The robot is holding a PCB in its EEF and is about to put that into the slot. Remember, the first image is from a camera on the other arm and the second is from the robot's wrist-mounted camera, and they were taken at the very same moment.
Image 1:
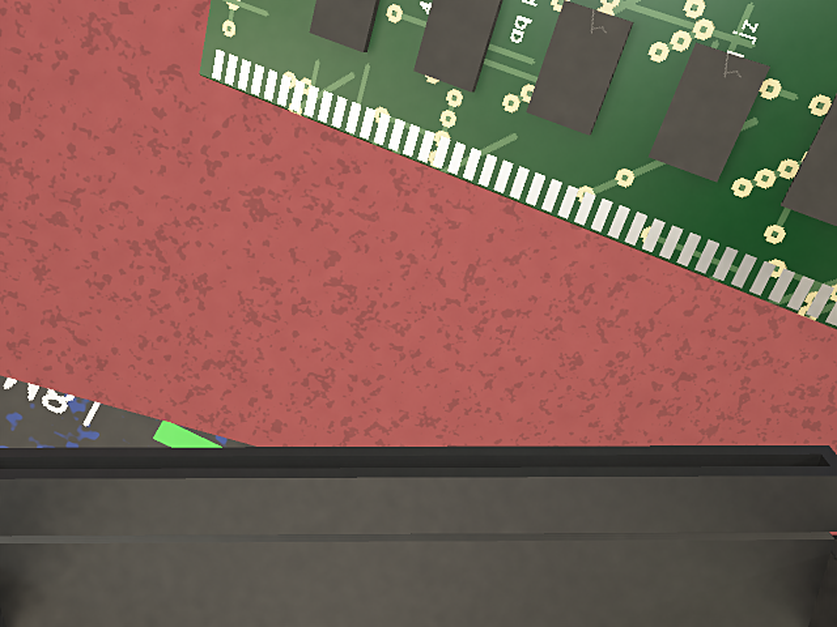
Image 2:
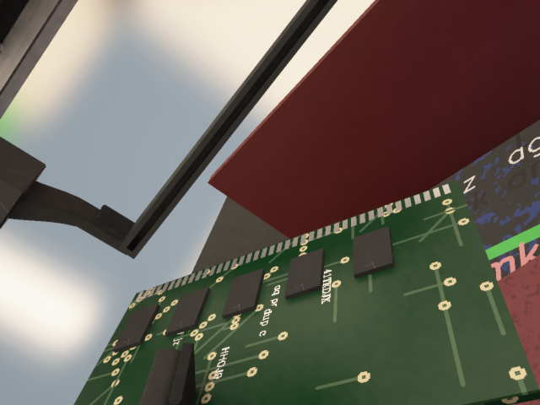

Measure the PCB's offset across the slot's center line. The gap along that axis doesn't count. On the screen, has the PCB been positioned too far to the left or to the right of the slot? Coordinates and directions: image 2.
It has been positioned too far to the right.

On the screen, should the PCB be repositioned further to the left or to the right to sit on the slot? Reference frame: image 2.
It should be repositioned further to the left.

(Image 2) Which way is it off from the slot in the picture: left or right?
Right

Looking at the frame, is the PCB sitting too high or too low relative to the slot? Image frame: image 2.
Too low

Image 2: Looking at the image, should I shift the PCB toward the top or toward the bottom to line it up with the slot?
Shift it toward the top of the image.

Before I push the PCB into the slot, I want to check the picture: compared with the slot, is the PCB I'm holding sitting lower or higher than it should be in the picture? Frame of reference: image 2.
lower

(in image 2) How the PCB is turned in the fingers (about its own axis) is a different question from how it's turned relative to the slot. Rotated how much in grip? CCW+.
+29°

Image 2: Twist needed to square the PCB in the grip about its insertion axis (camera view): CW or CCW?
CW

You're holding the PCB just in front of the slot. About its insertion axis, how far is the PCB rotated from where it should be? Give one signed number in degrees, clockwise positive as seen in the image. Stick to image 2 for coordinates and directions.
+24°

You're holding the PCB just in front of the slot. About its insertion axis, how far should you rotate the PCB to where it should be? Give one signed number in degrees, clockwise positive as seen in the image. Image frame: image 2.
-24°

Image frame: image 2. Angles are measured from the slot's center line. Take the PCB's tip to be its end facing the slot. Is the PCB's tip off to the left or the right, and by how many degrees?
The right, 10°

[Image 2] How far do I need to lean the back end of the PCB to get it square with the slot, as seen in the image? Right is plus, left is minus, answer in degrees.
10°

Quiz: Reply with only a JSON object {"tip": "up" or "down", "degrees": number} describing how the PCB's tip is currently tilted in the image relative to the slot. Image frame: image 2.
{"tip": "up", "degrees": 12}
